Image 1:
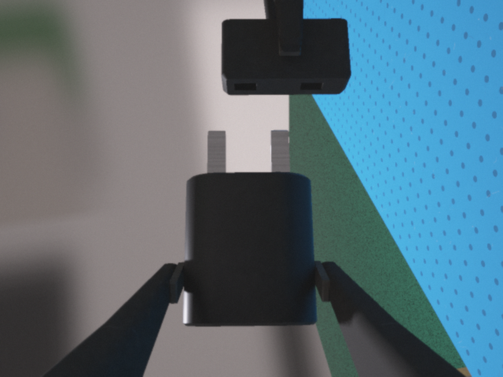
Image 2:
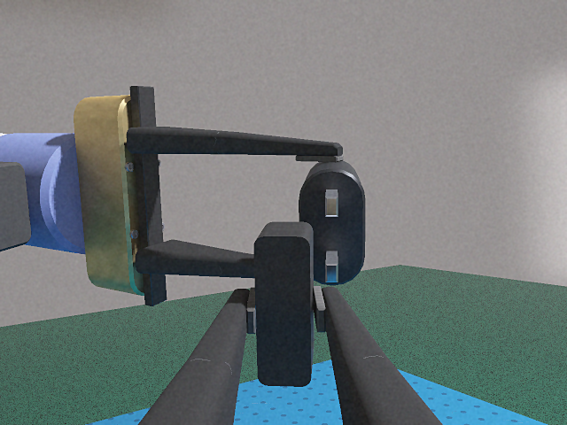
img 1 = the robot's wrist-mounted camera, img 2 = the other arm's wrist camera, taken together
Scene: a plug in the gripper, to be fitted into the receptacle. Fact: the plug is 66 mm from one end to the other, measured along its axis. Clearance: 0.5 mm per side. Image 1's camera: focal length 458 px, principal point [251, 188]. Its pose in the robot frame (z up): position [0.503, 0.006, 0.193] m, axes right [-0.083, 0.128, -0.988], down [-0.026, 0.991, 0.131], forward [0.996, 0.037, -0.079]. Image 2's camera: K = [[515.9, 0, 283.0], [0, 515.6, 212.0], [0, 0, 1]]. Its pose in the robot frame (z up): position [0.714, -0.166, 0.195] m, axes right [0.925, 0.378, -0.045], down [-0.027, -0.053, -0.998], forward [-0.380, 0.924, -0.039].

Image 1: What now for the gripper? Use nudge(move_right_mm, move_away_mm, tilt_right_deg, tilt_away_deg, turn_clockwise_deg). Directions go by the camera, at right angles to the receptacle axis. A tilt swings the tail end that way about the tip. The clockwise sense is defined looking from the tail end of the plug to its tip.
nudge(10.7, -12.8, 0, 0, 0)
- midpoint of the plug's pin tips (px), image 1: [248, 131]
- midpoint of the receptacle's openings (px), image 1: [278, 86]
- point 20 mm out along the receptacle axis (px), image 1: [280, 143]
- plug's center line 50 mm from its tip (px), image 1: [249, 275]
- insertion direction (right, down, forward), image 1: [-0.01, -0.97, 0.25]
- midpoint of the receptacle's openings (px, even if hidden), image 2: [288, 281]
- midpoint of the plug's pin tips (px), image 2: [331, 240]
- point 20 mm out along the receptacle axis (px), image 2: [293, 263]
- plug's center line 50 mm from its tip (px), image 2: [332, 212]
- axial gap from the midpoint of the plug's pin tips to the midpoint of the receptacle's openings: 10.8 mm
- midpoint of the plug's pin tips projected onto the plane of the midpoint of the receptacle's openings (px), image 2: [331, 248]
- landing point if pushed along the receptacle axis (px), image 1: [247, 103]
